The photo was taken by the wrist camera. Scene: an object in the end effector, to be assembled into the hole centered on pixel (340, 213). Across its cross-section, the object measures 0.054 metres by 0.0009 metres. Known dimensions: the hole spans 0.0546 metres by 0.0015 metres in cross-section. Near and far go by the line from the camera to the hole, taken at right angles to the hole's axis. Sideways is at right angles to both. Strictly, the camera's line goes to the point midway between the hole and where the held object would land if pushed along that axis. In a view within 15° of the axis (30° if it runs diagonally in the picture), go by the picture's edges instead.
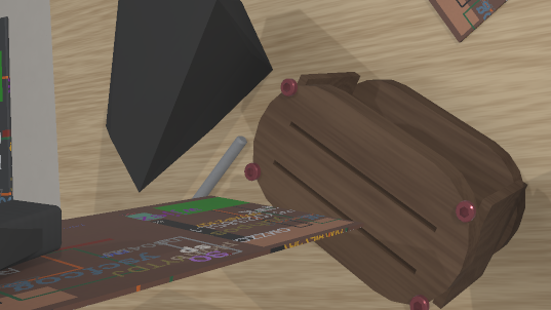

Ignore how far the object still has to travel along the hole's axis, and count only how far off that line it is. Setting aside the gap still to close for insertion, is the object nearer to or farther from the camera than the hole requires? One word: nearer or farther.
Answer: farther
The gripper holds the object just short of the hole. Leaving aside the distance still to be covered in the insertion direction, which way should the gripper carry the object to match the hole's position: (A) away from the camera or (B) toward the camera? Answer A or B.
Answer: B
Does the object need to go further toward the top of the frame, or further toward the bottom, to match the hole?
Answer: Further toward the bottom
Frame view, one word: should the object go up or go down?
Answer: down
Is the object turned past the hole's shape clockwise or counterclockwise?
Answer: counterclockwise
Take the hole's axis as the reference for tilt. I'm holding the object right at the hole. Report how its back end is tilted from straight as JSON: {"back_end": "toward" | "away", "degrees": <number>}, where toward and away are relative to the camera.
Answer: {"back_end": "away", "degrees": 3}
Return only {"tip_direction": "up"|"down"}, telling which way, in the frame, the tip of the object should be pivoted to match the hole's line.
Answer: {"tip_direction": "up"}
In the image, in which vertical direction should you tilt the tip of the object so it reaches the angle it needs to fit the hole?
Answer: Up
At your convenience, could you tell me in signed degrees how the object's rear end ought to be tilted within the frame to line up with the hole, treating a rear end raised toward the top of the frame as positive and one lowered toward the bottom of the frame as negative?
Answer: -5°
